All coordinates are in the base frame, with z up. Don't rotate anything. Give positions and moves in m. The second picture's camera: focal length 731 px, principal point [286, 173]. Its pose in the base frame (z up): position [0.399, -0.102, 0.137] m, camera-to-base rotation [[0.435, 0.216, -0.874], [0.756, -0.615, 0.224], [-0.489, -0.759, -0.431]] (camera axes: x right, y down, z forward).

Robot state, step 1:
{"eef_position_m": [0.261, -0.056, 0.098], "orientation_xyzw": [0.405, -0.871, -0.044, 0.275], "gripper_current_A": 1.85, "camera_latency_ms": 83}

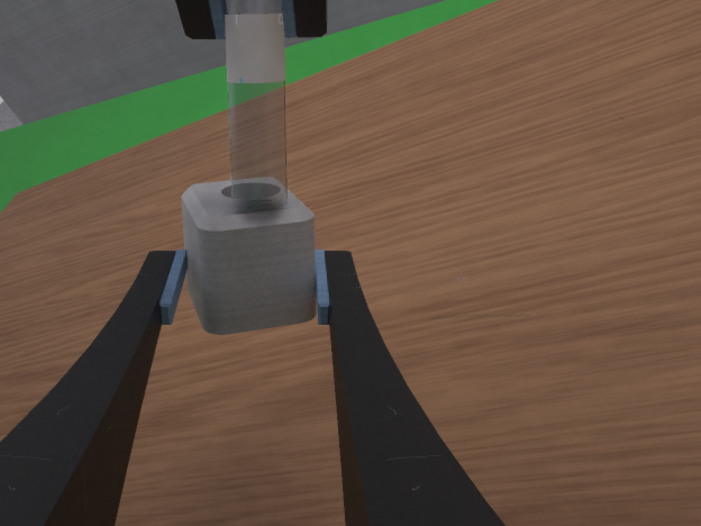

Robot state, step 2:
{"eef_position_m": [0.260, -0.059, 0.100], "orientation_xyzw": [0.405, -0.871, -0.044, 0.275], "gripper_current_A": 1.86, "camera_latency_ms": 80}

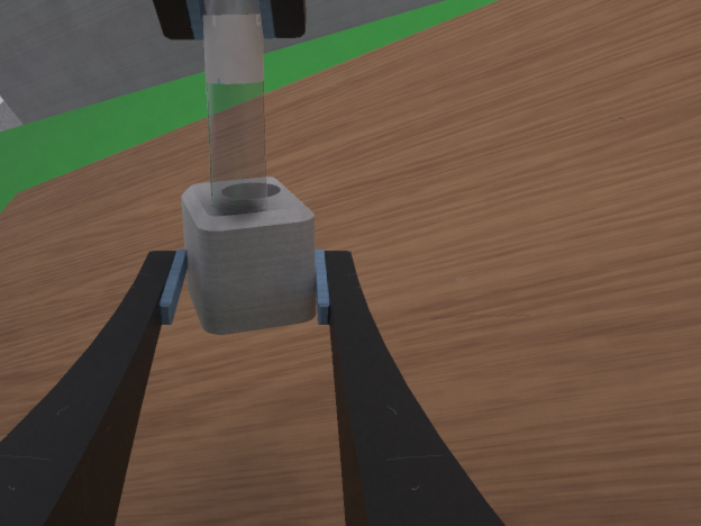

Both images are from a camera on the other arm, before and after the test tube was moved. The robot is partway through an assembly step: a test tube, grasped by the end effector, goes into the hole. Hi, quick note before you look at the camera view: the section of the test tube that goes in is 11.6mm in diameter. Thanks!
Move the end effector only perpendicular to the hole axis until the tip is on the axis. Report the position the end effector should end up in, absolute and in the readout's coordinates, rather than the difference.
[0.249, -0.053, 0.096]
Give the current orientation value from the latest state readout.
[0.405, -0.871, -0.044, 0.275]
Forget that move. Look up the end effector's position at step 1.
[0.261, -0.056, 0.098]
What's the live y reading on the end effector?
-0.059
